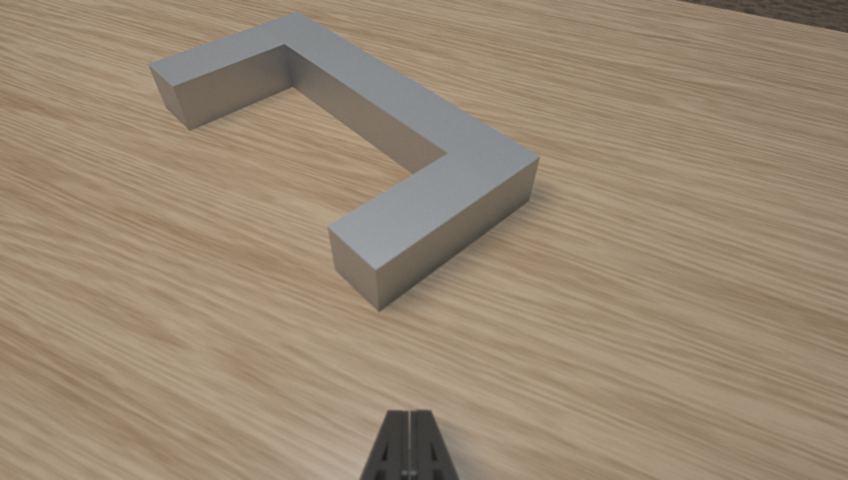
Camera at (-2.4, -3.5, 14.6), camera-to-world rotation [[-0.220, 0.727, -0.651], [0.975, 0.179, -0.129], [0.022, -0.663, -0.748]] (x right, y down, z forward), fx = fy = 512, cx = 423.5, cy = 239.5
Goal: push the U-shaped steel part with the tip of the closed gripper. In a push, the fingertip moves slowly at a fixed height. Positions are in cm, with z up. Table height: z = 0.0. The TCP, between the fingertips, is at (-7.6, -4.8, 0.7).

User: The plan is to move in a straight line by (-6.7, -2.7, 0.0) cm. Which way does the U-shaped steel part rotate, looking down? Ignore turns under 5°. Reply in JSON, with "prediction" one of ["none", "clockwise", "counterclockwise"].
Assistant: {"prediction": "none"}

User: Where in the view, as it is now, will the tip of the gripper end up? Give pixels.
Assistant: (381, 236)
